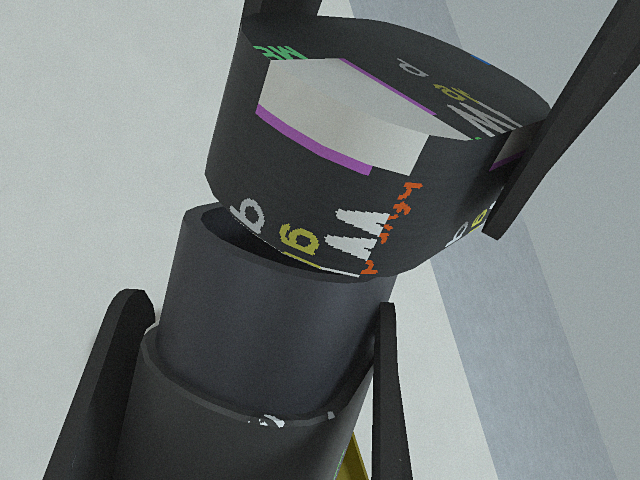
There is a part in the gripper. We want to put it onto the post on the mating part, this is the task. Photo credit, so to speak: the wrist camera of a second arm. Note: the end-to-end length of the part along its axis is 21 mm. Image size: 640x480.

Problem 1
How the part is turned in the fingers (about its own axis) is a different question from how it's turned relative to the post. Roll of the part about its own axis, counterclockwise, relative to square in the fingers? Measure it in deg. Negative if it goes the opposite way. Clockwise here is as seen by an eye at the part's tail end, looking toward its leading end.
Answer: -14
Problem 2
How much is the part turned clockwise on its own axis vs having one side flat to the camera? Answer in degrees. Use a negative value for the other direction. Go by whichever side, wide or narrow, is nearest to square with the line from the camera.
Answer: +25
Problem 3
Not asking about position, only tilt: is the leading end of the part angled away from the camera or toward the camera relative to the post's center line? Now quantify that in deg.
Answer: Away, 17°
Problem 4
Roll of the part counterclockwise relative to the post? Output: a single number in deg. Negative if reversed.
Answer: -14
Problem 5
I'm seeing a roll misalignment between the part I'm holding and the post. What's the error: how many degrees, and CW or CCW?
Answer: 14° CW
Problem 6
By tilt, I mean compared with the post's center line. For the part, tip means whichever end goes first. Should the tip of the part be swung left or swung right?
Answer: It should be swung right.
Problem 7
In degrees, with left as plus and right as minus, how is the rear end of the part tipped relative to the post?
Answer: -5°
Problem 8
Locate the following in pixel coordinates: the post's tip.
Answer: [311, 227]
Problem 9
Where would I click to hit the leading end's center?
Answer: [363, 184]
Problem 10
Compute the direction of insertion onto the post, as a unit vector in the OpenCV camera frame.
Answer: [-0.28, 0.92, 0.27]
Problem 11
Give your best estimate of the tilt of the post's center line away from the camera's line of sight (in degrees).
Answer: 76°
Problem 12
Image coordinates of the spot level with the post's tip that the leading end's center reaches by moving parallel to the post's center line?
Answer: [346, 237]
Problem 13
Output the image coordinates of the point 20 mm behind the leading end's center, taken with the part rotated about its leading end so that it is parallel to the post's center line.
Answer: [400, 67]
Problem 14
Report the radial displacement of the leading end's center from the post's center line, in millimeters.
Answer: 6.5 mm
